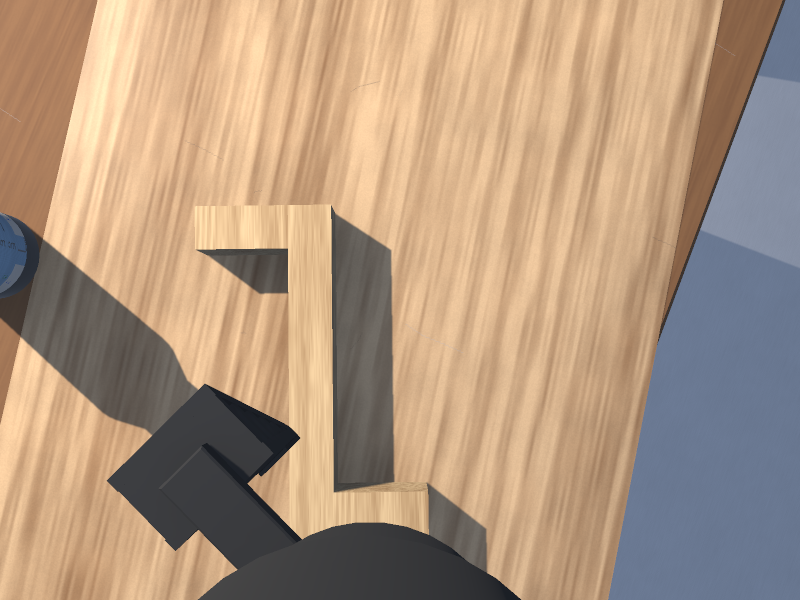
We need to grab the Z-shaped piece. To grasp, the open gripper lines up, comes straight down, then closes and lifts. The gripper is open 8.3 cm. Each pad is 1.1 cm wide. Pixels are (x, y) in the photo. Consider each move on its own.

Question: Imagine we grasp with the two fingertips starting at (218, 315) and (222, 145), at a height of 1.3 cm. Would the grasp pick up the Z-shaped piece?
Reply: Yes.

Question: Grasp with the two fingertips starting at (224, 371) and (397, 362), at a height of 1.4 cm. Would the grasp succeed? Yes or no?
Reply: Yes

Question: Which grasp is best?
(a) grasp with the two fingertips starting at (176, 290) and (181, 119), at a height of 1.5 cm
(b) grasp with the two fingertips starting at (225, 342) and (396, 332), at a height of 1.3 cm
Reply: (b)

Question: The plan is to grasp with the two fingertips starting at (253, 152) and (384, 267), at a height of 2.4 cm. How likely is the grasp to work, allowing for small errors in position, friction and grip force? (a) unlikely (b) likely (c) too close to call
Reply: a

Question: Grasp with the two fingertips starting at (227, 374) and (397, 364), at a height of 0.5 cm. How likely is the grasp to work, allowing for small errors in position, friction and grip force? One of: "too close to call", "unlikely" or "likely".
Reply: likely

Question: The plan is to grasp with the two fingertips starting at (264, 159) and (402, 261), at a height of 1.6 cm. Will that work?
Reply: No

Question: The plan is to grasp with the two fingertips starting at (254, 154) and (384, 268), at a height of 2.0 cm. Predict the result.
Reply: It slips out as the fingers close.

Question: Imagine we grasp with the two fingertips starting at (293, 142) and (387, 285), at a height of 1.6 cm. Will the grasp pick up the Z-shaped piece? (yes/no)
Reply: no

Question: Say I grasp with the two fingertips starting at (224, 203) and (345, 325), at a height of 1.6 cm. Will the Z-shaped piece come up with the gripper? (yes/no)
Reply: no

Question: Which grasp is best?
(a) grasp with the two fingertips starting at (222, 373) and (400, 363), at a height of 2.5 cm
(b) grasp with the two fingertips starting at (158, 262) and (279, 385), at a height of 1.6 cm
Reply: (a)

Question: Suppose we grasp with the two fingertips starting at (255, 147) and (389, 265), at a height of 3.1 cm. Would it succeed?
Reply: No
